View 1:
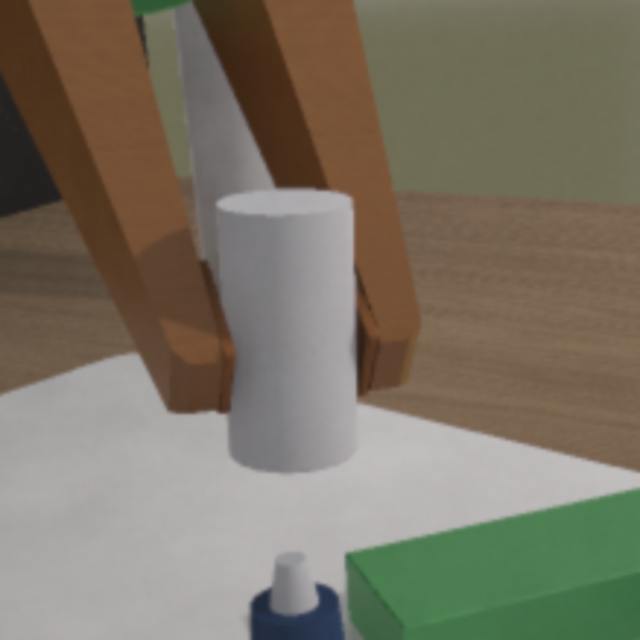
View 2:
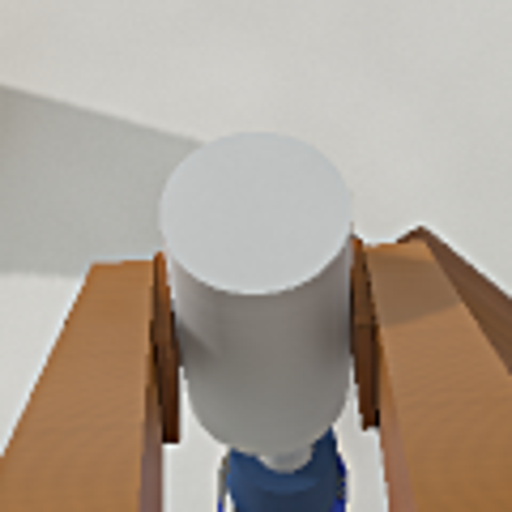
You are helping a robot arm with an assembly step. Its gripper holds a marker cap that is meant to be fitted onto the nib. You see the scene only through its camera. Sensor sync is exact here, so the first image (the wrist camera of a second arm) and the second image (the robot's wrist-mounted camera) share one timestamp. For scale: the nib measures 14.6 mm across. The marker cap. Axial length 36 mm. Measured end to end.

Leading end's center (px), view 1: [293, 449]
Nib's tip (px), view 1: [290, 558]
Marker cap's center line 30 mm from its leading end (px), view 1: [286, 245]
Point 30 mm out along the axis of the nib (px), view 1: [272, 362]
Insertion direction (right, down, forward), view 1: [0.05, 0.95, 0.30]
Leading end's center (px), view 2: [267, 383]
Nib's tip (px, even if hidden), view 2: [285, 419]
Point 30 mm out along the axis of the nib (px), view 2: [292, 296]
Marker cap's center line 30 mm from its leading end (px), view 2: [257, 244]
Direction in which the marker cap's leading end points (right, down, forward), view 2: [0.00, 0.46, 0.89]
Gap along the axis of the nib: 15 mm
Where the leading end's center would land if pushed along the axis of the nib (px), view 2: [266, 441]
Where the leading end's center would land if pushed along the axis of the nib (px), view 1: [302, 547]
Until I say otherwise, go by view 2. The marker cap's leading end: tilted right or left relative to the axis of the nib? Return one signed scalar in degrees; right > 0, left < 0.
2.7
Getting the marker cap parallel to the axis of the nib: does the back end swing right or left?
Right
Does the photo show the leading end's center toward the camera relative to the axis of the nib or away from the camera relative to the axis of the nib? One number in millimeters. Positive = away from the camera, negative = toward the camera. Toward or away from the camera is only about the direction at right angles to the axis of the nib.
-3
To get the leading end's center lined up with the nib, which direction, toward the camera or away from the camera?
Away
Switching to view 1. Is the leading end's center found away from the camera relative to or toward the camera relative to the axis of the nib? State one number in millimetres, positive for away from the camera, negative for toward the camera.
3
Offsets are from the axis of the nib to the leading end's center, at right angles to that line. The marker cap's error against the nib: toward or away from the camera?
Away
